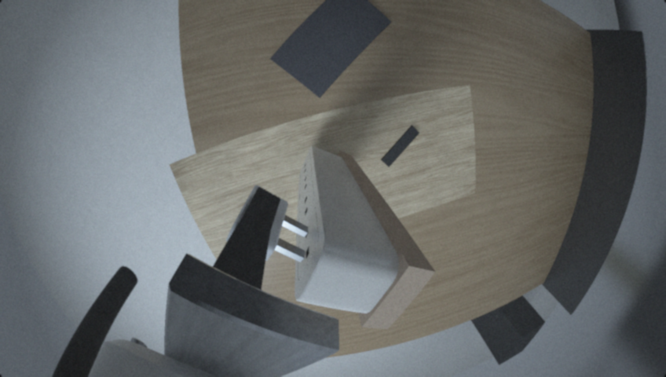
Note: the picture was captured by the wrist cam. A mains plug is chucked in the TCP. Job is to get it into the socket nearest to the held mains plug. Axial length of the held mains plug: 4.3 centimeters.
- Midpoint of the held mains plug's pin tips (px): (305, 243)
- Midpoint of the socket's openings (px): (307, 242)
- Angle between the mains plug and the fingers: 90°
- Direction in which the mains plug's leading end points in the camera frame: [0.83, 0.49, 0.27]
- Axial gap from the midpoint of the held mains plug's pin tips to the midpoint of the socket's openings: 2.2 mm
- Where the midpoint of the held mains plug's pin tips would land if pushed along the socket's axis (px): (308, 244)
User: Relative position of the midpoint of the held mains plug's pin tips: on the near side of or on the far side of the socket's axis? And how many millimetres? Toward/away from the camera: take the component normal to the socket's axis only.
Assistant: Hard to tell from this view: probably between 8.0 mm to the near side and 5.0 mm to the far side. I'd look again from closer, or from another side.
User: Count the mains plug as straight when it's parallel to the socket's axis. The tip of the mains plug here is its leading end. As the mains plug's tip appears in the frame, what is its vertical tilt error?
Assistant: Tip tilted down
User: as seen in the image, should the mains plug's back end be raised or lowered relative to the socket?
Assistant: it should be lowered.
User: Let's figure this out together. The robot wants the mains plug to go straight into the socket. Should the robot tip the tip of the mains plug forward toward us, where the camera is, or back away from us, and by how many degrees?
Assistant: Forward toward us, 4 degrees.
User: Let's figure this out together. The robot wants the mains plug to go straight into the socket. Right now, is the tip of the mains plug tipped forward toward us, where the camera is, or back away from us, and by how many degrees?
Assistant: Back away from us, 4 degrees.
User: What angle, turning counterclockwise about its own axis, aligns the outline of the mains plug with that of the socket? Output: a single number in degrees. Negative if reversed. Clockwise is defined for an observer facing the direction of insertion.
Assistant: 9
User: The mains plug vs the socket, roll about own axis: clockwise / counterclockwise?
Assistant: Clockwise
